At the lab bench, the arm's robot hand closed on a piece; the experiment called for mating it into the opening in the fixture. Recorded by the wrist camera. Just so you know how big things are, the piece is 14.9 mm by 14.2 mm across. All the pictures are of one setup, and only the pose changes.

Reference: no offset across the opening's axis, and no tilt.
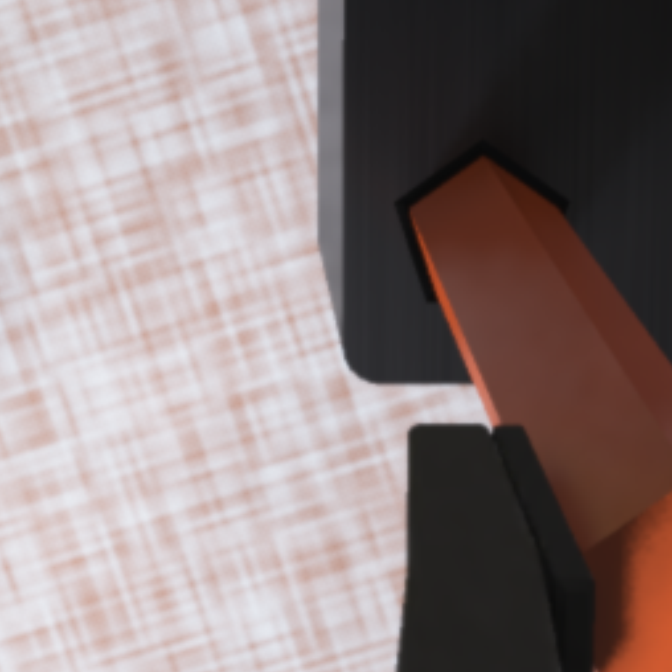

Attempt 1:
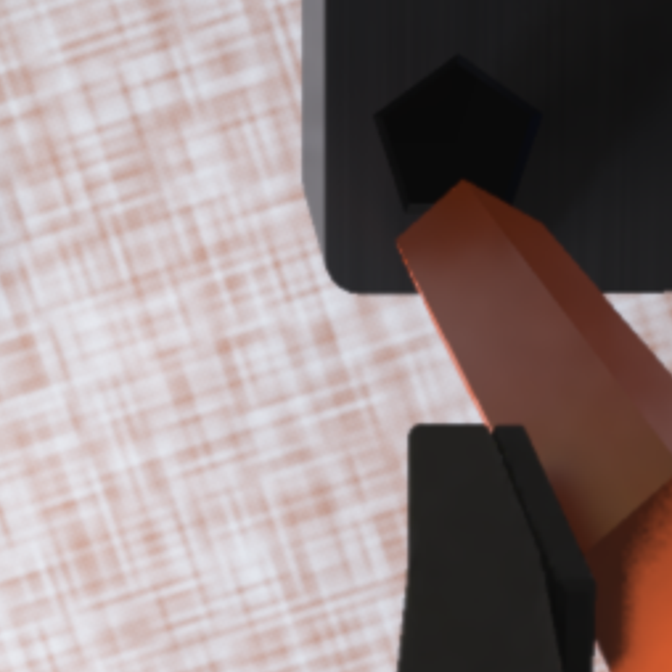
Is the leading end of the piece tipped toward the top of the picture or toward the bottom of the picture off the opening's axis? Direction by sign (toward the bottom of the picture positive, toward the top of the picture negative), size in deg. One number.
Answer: -0.9
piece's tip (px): (470, 255)

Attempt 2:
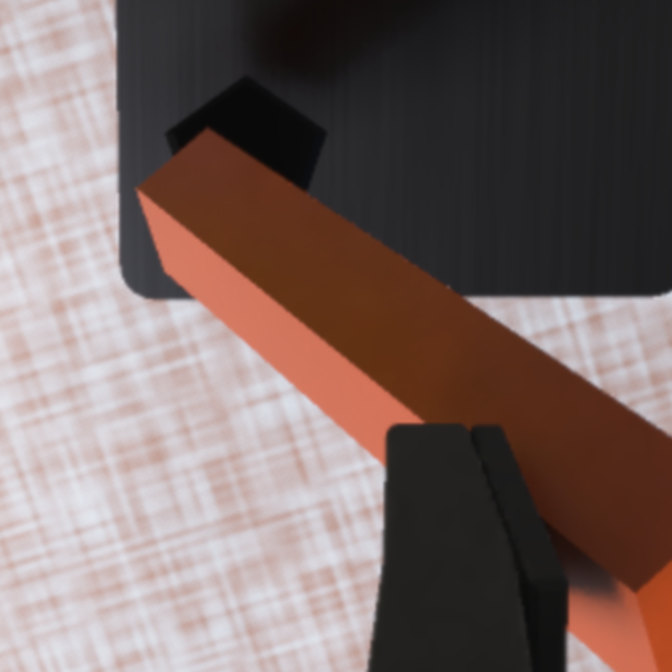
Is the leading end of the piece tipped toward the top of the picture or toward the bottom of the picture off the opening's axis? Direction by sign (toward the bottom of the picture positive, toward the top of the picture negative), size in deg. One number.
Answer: 0.6
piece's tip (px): (208, 205)

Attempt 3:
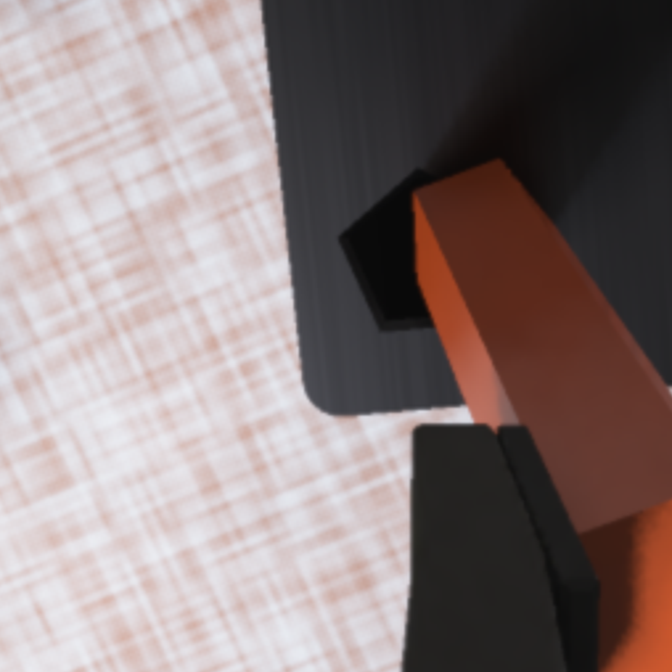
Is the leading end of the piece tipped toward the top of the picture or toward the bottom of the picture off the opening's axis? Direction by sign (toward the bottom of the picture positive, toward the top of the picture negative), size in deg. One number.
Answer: 0.7
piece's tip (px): (478, 231)

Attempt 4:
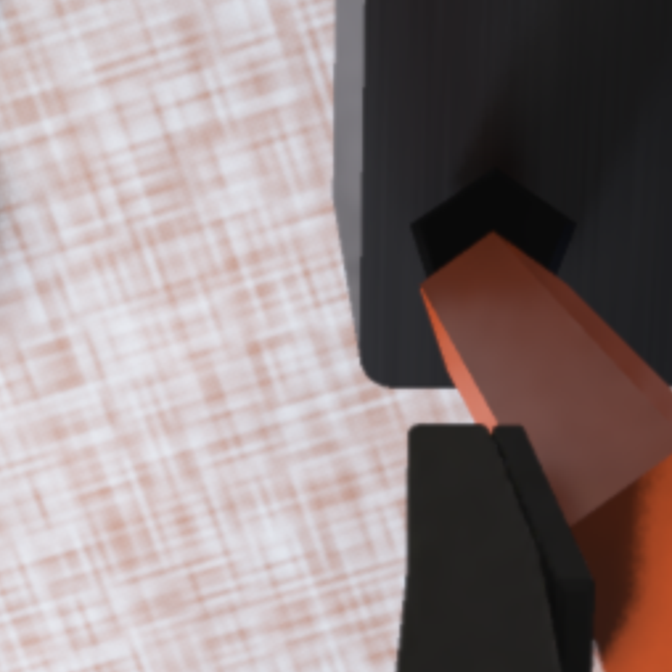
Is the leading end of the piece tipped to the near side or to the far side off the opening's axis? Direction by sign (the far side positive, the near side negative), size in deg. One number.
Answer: 13.4
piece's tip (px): (492, 308)
